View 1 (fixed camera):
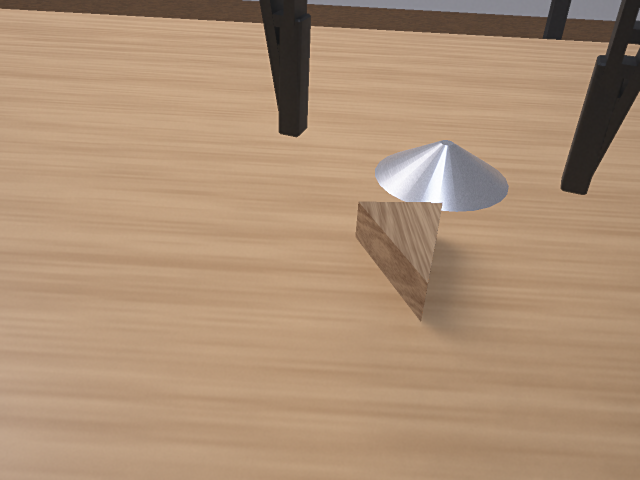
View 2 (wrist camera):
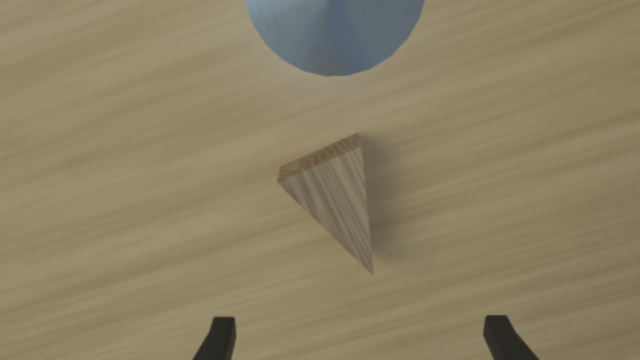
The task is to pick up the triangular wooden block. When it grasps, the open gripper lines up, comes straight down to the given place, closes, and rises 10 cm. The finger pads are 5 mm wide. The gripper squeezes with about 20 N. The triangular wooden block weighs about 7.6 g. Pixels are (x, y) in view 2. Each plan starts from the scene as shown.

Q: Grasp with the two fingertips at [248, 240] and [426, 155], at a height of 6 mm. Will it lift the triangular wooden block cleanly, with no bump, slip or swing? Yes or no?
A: Yes

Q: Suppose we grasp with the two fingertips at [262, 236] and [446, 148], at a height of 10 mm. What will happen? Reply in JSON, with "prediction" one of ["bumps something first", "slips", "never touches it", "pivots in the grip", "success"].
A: {"prediction": "success"}
